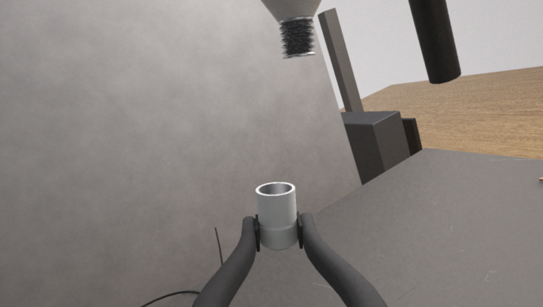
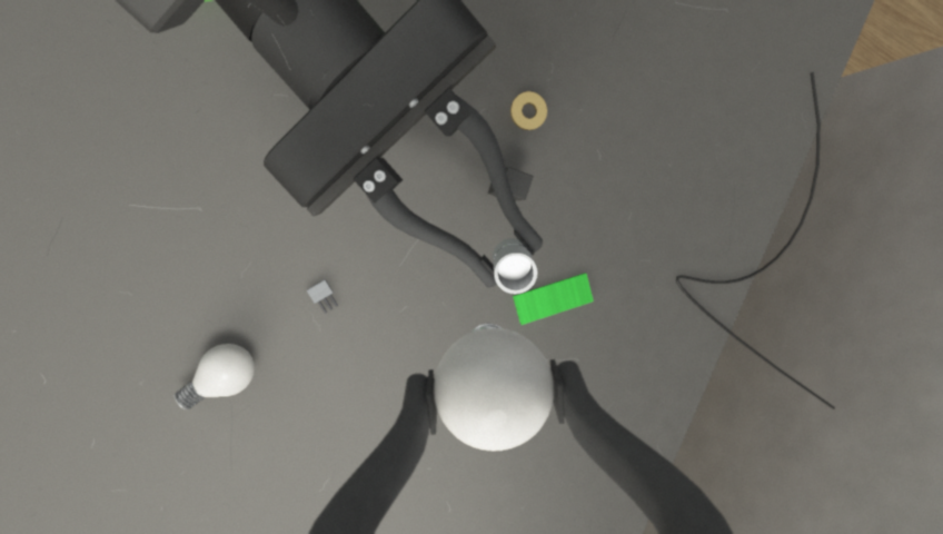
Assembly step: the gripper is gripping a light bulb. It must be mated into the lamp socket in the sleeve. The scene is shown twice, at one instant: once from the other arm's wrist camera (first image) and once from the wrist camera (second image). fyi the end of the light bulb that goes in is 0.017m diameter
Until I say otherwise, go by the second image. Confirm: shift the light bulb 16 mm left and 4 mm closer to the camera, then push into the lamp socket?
No. That move goes the wrong way. Swing the light bulb's rear end 3 degrees farther from the camera, pivoting on its leading end. Move the light bulb 16 mm right and 4 mm closer to the camera. Then slide it straight in.
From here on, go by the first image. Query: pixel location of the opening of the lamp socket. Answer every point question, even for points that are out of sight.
[275, 188]
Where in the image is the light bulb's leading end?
[299, 57]
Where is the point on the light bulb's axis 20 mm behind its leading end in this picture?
[294, 12]
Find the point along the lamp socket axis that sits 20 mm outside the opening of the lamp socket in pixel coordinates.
[272, 153]
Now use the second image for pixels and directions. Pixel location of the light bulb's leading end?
[488, 342]
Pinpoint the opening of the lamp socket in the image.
[515, 273]
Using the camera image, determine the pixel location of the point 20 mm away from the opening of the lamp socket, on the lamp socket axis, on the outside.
[518, 286]
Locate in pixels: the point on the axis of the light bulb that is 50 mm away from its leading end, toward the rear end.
[495, 403]
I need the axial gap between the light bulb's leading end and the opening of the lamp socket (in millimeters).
68 mm
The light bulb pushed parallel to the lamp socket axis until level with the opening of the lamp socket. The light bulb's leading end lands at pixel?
[485, 285]
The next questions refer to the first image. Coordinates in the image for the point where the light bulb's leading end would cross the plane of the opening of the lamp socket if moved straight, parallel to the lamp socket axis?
[305, 189]
